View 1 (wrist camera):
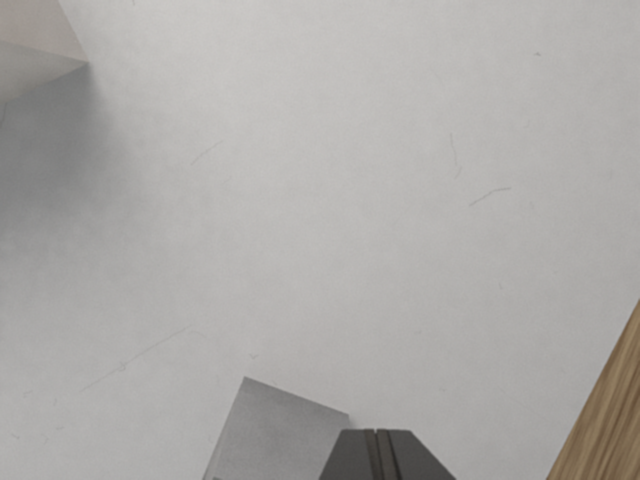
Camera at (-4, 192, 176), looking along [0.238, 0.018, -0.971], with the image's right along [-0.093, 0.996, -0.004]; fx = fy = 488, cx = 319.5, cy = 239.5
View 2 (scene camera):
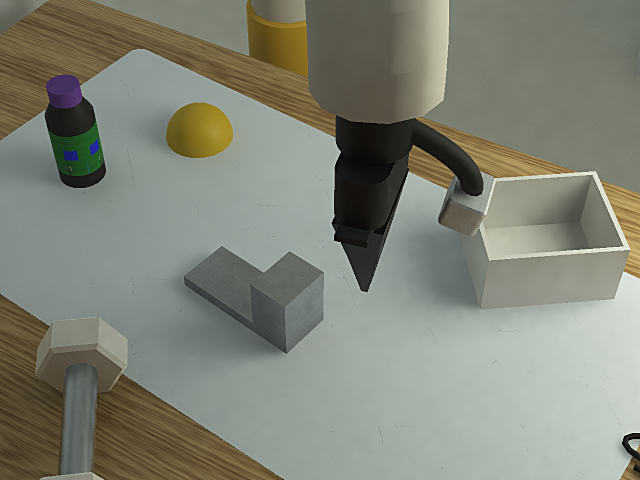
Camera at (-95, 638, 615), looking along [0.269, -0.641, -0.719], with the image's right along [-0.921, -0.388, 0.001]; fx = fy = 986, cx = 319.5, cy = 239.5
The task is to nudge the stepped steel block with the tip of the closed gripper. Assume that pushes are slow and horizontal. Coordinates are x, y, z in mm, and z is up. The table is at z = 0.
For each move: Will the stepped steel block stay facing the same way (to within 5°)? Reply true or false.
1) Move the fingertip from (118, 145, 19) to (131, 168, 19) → true
